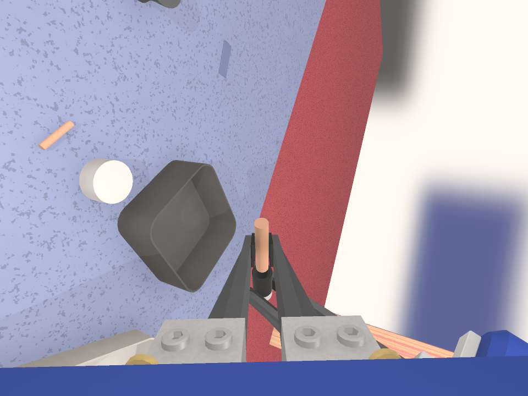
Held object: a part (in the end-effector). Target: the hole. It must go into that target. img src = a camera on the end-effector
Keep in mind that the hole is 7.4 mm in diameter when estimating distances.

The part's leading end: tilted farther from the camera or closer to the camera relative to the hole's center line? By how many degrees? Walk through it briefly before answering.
Leading end at x=262, y=267
30 mm back along its center line: x=261, y=232
If it were straight, that would be at x=261, y=232
The difference has a component of 0.0 px closer to the camera
At about 1.64 px/mm, that's 0.0 / 1.64 = 0.0 mm
Its rear end leans asin(0.0 / 30) = 0° that way
=> 0°
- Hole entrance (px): x=262, y=272
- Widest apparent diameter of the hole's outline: 13 px
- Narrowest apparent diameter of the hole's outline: 11 px
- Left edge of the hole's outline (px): x=255, y=272
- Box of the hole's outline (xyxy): [255, 266, 268, 277]
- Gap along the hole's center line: 4.9 mm
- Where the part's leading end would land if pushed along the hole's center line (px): x=262, y=271
